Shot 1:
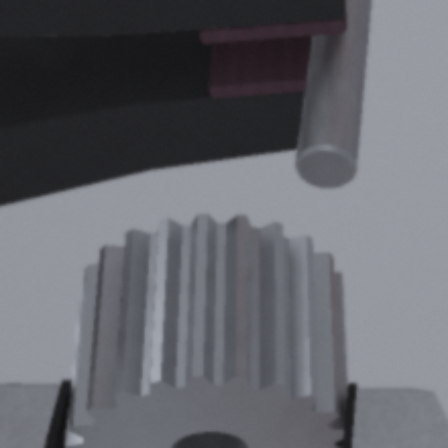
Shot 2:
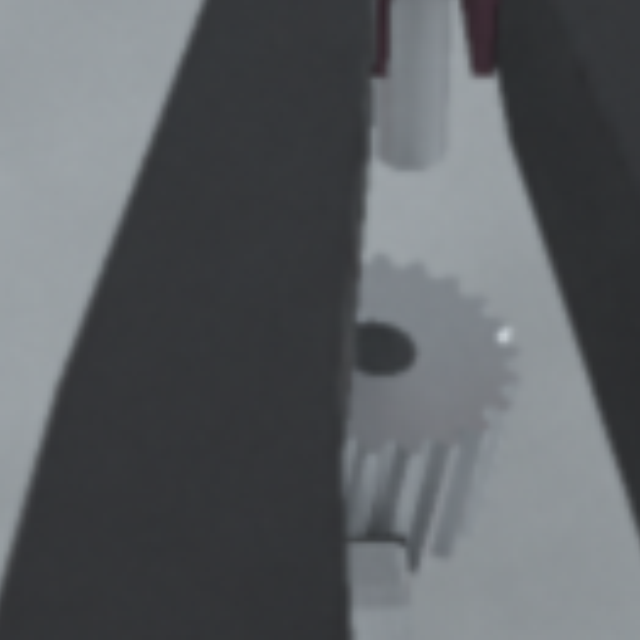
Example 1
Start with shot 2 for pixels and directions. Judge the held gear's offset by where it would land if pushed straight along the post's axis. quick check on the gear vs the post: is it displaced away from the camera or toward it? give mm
toward the camera, 9 mm
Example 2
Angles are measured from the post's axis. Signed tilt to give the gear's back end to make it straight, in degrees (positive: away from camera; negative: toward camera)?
-5°
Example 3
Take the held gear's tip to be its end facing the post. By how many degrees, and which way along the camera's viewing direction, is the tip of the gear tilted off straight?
5° toward the camera
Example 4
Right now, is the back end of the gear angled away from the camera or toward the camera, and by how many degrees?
Away from the camera, 5 degrees
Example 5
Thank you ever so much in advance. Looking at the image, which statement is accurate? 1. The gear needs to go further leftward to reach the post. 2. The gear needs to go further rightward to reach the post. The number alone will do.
2
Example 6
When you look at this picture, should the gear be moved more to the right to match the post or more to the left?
right
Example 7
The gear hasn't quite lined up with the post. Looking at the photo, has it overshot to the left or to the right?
It has overshot to the left.
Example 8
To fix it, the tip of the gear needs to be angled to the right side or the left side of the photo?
It needs to be angled to the left side.
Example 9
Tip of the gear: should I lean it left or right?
Left.
